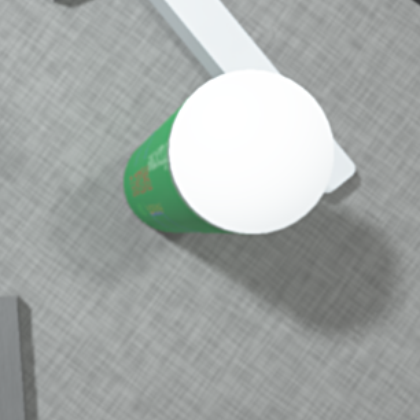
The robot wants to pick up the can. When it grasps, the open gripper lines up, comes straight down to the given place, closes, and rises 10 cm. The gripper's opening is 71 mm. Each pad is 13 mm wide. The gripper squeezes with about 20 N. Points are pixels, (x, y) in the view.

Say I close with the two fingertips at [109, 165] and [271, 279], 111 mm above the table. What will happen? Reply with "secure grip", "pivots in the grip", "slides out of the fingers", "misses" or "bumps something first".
slides out of the fingers
